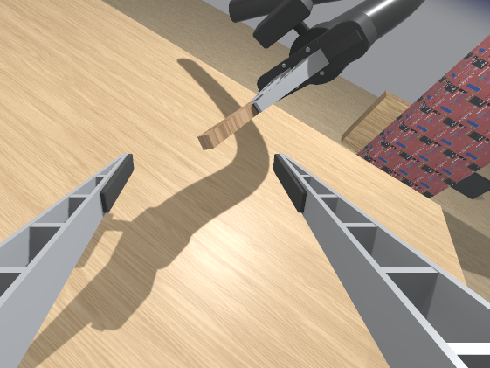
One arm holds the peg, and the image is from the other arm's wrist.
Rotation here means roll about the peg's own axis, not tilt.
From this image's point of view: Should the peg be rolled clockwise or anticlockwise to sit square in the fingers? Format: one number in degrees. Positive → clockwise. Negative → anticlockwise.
-10
